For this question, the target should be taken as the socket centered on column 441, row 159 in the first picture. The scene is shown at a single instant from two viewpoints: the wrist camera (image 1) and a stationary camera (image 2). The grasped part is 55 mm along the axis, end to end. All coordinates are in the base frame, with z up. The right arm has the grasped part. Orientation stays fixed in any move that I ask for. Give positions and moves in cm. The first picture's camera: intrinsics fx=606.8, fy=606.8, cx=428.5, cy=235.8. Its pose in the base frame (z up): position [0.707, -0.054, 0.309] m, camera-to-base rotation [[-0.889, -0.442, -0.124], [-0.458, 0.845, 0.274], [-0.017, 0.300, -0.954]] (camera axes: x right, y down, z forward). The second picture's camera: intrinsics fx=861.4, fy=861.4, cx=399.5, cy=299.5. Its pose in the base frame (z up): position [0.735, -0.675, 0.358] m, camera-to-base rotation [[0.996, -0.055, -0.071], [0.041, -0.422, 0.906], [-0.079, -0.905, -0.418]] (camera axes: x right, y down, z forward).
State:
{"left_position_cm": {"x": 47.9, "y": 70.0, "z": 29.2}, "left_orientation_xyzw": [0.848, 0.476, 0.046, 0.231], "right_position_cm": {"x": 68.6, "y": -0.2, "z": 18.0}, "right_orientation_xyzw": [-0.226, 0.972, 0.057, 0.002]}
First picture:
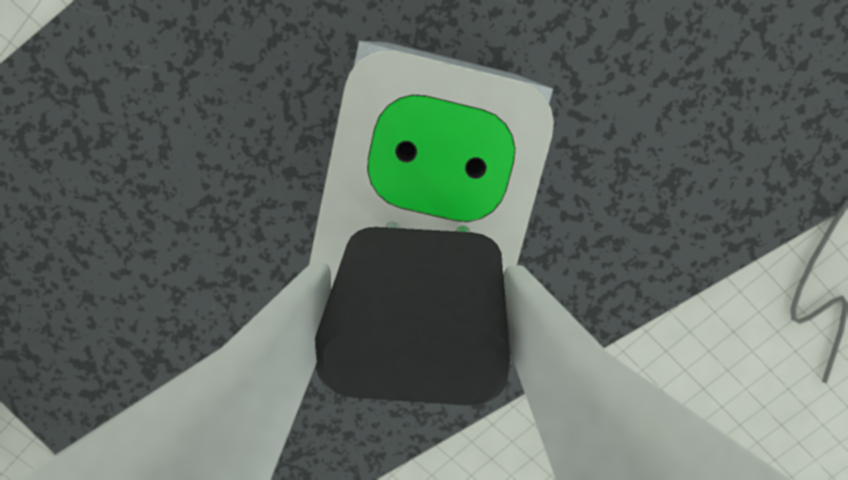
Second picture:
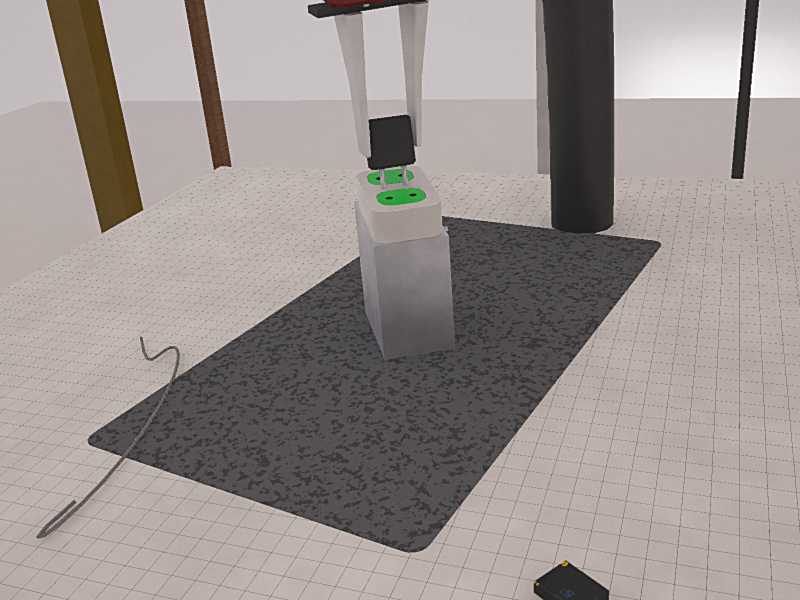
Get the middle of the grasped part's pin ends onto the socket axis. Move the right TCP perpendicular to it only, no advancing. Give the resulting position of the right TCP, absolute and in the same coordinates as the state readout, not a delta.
{"x": 69.1, "y": -2.0, "z": 17.8}
